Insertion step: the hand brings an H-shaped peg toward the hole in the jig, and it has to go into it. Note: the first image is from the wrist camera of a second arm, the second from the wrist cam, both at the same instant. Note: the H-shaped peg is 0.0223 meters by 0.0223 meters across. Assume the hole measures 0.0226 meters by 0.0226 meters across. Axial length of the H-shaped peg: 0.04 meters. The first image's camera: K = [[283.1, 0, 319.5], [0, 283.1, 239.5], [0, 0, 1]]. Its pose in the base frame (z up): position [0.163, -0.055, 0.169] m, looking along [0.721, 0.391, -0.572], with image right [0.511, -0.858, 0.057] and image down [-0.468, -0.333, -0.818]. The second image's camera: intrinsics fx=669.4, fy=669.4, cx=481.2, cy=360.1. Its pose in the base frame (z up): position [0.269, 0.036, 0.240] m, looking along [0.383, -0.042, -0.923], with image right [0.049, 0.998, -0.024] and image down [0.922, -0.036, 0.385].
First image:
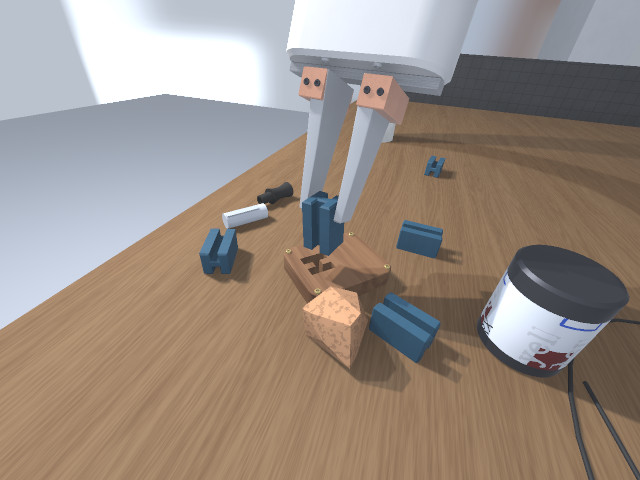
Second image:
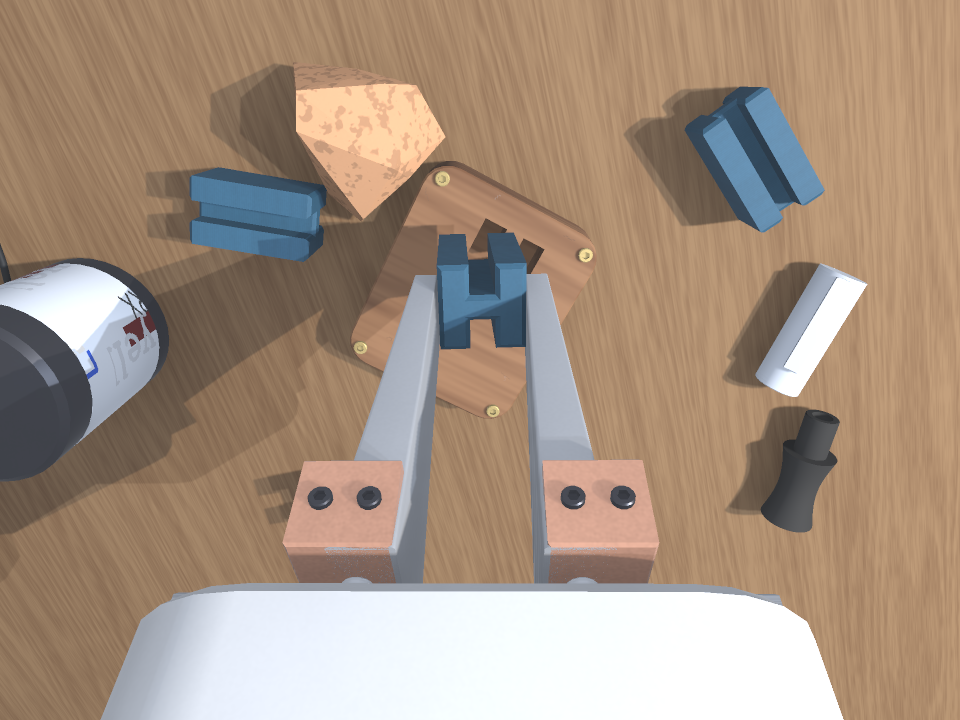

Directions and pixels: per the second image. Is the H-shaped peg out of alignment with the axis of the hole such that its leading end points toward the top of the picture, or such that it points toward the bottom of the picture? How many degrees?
0°
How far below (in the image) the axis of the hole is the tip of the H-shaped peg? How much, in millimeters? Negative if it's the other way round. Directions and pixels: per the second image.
-4.2
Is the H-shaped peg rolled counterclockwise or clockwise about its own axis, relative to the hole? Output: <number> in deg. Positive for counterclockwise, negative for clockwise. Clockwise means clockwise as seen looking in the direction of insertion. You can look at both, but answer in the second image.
29
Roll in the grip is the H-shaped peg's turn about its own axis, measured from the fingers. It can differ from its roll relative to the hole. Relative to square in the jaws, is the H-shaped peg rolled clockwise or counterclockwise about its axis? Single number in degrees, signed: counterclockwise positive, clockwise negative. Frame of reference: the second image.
0
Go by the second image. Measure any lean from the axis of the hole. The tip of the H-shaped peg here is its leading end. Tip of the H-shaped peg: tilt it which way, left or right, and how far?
4° to the right
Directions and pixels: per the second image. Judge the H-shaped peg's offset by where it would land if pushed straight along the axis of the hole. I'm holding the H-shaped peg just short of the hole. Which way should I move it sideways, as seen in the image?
Right.
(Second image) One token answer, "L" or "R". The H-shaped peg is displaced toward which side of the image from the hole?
L
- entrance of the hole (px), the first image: [317, 263]
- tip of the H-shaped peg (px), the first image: [323, 245]
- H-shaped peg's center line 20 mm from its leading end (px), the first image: [323, 223]
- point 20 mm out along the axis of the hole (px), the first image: [318, 243]
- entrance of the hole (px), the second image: [499, 262]
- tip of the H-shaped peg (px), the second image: [477, 268]
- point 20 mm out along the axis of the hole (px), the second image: [499, 278]
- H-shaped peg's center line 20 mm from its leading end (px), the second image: [479, 287]
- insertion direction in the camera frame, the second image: [0.02, -0.38, 0.92]
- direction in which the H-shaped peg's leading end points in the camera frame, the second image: [-0.04, -0.38, 0.92]
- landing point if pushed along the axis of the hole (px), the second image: [479, 250]
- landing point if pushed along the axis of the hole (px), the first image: [321, 268]
